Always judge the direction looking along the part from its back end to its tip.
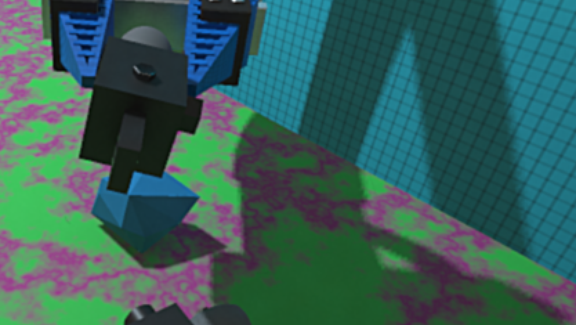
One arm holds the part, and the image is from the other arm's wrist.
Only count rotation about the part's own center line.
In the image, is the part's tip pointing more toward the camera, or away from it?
toward

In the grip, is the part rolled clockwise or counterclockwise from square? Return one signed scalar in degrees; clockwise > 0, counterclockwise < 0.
-10
